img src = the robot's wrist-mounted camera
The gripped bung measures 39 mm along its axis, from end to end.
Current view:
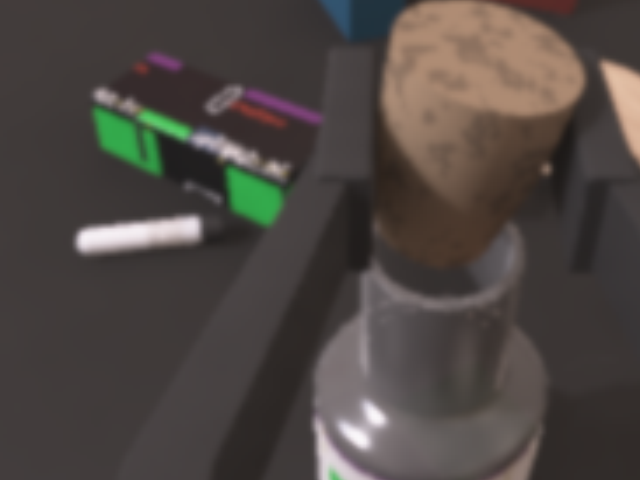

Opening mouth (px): [444, 247]
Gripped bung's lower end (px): [434, 222]
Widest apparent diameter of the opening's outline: 140 px
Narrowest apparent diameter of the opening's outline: 99 px
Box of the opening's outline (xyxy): [374, 200, 514, 299]
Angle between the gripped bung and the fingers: 89 deg
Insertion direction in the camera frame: [0.04, 0.84, 0.55]
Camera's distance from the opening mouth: 19.5 cm
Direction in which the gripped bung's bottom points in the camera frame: [-0.15, 0.81, 0.57]
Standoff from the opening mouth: 22.3 mm
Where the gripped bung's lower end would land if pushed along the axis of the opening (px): [428, 299]
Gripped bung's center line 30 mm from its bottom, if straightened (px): [441, 92]

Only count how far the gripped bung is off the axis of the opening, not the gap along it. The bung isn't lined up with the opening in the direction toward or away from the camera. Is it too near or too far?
Too near

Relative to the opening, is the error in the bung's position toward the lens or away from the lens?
Toward the lens

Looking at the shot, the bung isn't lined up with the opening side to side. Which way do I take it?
Right

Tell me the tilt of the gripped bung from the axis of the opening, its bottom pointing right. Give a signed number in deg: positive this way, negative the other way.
-11

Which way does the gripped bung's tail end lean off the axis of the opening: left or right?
Right
